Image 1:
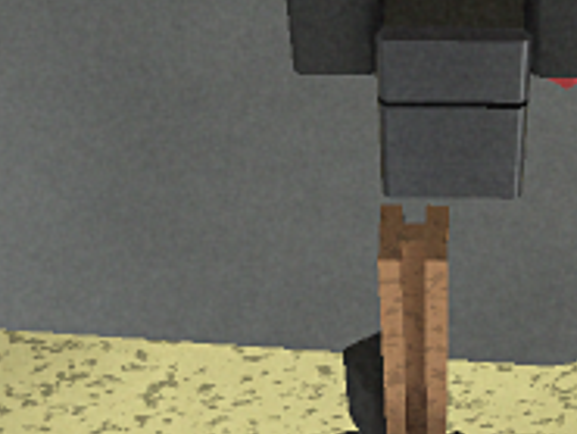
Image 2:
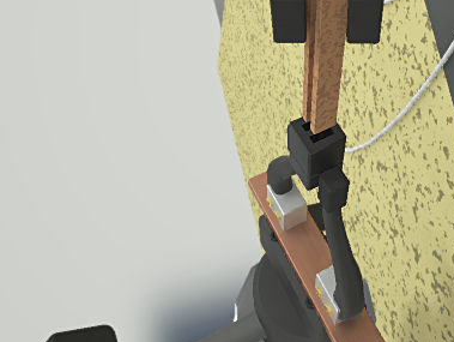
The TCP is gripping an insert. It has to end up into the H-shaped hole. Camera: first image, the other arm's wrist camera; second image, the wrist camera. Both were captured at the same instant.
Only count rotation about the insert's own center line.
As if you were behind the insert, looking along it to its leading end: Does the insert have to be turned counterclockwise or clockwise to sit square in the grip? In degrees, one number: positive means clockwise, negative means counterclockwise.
31
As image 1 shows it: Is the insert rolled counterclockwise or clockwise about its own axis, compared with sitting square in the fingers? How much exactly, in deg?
31° clockwise
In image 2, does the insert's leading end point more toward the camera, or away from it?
away
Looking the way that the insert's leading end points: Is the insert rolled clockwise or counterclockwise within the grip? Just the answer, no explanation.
counterclockwise
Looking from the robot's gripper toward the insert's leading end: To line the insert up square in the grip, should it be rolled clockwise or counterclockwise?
clockwise
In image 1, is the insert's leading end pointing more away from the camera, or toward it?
toward
